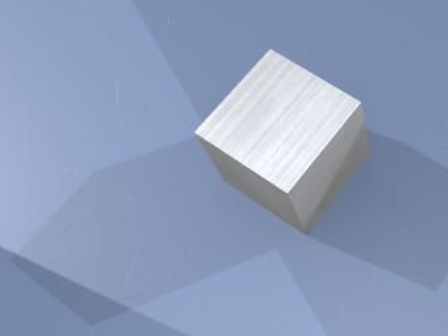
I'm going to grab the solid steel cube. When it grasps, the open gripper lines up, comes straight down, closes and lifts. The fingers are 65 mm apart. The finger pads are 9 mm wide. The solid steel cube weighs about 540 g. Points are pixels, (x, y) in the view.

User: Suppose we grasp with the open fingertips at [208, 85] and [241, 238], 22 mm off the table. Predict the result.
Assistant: It slips out as the fingers close.
